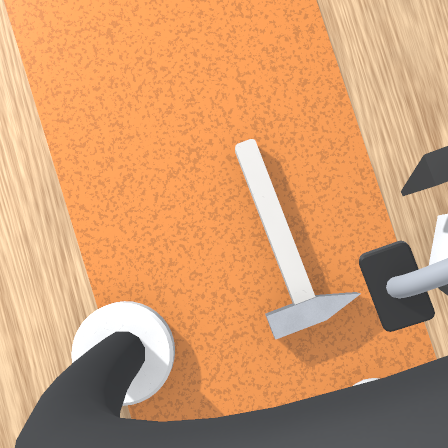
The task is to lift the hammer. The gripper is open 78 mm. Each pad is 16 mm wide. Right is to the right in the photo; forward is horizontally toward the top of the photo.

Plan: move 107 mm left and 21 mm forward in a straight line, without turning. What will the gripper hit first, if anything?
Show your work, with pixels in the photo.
Path of the gripper's tip: (428, 236) to (300, 211)
Height above the table: 45 mm to 45 mm
Nothing is in the way.
Answer: Nothing
